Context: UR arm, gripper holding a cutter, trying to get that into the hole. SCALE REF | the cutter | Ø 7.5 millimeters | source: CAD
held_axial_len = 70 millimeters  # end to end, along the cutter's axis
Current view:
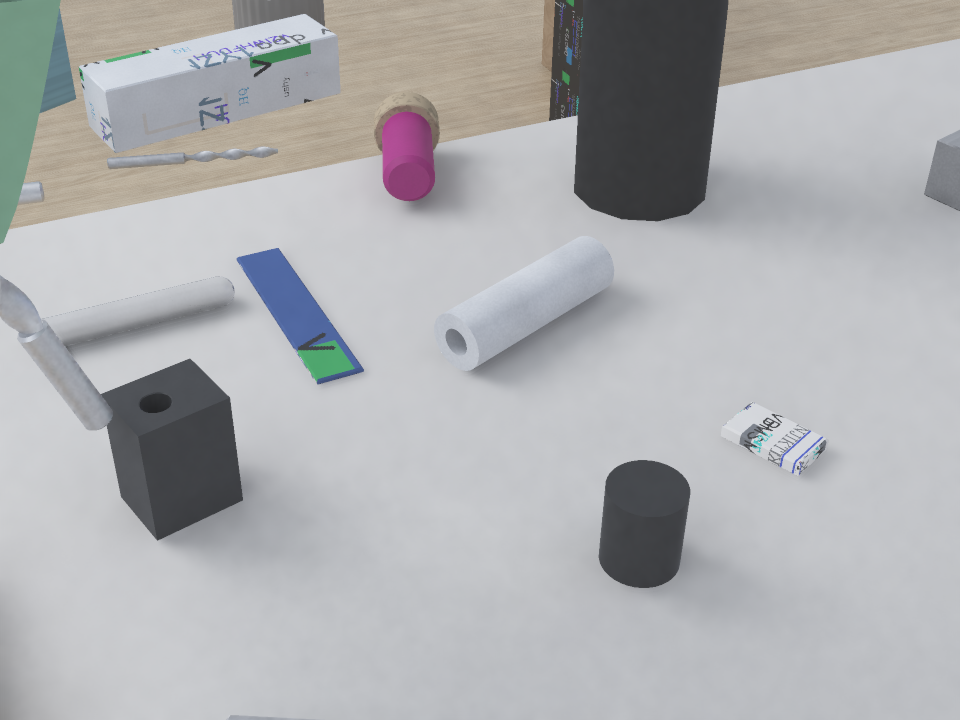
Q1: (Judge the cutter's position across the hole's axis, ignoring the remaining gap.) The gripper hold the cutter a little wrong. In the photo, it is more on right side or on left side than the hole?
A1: Left side
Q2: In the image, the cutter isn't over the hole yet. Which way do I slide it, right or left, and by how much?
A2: Right, 14 mm
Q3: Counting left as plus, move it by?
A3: -14 mm
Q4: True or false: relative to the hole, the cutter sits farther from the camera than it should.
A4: False
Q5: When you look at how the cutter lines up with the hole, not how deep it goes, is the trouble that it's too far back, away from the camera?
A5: No
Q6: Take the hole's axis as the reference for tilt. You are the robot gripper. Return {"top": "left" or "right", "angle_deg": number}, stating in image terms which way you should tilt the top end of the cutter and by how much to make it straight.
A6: {"top": "right", "angle_deg": 20}
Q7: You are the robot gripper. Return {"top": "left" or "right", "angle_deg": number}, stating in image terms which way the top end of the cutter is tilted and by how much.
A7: {"top": "left", "angle_deg": 20}
